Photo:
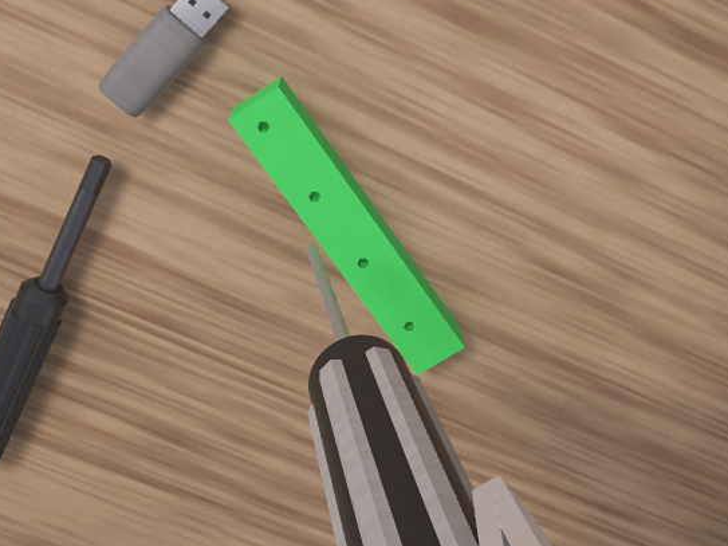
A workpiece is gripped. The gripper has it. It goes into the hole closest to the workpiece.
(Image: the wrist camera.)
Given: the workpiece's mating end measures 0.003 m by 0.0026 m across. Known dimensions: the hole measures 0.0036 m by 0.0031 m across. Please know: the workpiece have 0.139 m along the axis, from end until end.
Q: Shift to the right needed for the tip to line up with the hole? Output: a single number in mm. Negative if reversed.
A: -0.6

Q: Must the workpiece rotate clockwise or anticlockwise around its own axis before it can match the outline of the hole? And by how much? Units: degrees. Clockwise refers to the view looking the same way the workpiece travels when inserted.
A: Hard to tell from this view: somewhere between 21.0 degrees clockwise and 12.0 degrees anticlockwise. I'd look again from closer, or from another side.

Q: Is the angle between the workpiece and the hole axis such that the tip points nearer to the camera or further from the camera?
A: Further

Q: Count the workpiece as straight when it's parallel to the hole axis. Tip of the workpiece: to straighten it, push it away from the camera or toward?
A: Toward

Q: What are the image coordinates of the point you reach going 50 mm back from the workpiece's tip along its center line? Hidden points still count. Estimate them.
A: (339,329)

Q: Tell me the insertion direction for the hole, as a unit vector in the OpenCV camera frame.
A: [0.00, -0.30, 0.95]

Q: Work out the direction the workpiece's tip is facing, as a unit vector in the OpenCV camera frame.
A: [-0.16, -0.20, 0.97]

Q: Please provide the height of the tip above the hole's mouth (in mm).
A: 33.8 mm

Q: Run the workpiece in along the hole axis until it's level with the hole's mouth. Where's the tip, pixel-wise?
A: (316,199)
